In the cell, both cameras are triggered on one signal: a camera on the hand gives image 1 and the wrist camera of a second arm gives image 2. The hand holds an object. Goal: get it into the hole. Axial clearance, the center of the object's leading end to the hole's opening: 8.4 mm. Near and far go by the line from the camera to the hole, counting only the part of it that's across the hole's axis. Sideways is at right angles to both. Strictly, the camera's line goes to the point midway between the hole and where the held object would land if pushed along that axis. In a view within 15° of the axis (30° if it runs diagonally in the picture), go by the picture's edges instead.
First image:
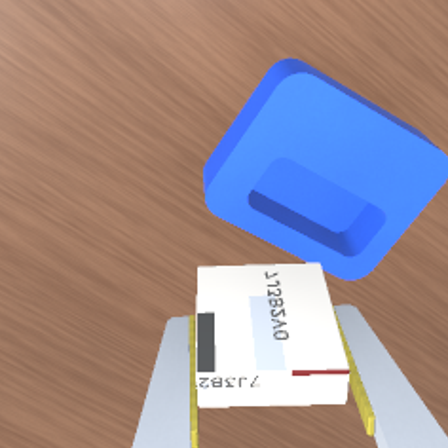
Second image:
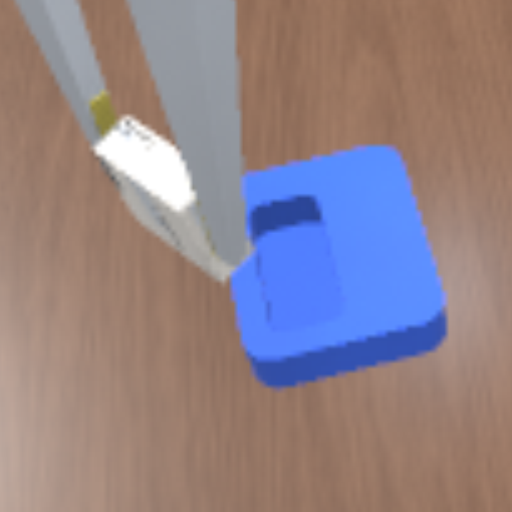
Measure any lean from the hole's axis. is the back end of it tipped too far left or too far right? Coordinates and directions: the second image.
left
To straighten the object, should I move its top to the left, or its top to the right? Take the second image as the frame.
Top to the right
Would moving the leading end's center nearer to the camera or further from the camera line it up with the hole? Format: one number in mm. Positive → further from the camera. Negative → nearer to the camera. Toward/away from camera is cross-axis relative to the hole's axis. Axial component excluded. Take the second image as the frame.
-8.1
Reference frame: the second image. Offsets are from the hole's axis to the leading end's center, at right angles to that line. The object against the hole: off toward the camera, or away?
away
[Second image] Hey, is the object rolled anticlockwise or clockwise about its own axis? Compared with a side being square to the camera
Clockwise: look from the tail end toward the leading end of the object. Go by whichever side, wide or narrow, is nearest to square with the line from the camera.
anticlockwise
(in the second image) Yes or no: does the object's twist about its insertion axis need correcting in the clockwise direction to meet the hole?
Yes
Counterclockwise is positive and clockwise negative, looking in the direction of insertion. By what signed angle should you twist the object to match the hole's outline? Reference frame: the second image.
-35°
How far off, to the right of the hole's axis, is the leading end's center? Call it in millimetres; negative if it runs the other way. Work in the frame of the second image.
-18.8
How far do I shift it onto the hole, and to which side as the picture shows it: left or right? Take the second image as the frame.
18.8 mm to the right
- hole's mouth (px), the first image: (317, 209)
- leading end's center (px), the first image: (258, 279)
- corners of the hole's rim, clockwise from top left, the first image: (278, 152), (391, 214), (354, 261), (242, 203)
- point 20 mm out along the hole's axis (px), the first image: (344, 266)
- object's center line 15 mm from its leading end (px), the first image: (266, 339)
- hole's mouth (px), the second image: (294, 260)
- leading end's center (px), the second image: (194, 234)
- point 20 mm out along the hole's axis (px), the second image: (279, 201)
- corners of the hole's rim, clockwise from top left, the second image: (245, 208), (316, 191), (347, 317), (271, 335)
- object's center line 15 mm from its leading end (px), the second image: (169, 192)
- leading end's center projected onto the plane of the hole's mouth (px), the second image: (202, 257)
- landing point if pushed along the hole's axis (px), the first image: (253, 255)
